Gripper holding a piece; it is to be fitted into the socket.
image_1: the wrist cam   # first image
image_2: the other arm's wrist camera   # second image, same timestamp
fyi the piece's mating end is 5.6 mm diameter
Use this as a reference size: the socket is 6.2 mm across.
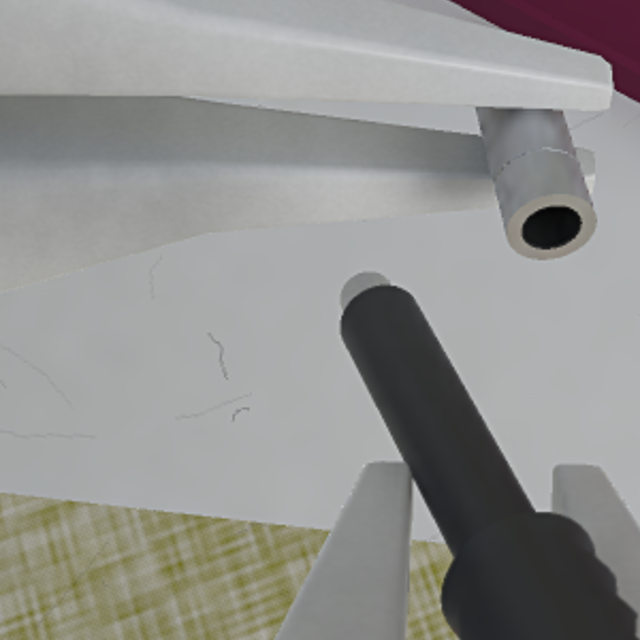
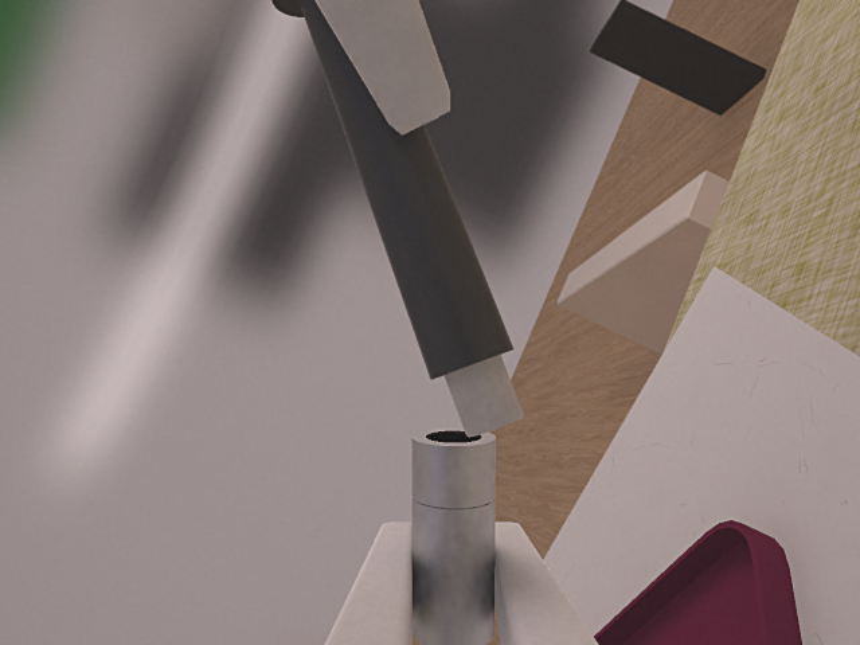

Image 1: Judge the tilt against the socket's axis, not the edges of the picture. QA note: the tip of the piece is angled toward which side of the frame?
Left
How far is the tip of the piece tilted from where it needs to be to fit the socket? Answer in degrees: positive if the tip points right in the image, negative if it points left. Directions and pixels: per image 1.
-13°
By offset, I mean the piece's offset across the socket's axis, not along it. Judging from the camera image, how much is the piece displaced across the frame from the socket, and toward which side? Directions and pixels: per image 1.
20.6 mm toward the left
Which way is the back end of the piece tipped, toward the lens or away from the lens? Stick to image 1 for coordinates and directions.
Toward the lens
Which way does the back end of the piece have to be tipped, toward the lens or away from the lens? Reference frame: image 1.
Away from the lens
